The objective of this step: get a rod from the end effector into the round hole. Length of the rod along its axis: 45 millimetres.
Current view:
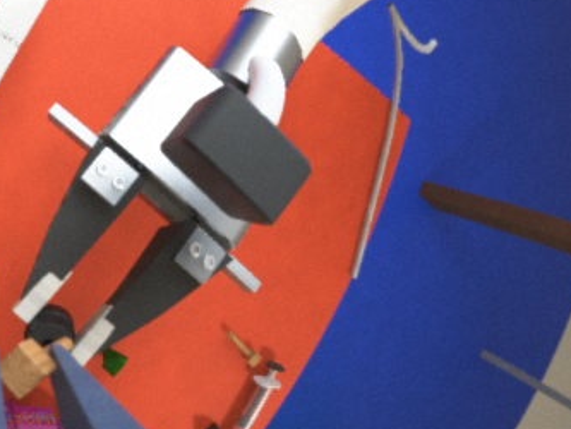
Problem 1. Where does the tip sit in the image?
x=65, y=344
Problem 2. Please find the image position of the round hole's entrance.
x=48, y=346
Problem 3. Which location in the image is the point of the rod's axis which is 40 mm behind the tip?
x=25, y=367
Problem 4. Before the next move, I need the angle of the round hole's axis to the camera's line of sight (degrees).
17.2 degrees
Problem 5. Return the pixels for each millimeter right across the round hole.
2.6
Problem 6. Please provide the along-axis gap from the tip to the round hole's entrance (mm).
28.1 mm
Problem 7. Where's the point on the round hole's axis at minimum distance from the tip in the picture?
x=46, y=371
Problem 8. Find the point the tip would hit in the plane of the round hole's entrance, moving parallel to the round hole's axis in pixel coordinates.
x=64, y=323
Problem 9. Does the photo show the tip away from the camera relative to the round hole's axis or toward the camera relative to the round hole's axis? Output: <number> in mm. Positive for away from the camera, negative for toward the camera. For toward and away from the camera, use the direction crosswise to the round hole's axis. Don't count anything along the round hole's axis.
-9.3
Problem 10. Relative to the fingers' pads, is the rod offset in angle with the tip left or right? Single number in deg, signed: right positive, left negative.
+24.0
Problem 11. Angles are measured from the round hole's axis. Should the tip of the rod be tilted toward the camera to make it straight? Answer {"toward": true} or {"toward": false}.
{"toward": true}
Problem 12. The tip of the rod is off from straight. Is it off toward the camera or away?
away
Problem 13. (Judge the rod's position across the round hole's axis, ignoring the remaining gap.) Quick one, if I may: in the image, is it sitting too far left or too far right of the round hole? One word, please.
right
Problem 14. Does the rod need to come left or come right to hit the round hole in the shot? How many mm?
Left, 5.8 mm
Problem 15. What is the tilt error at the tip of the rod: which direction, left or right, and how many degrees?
Right, 14.9°
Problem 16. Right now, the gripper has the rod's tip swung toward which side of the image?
Right
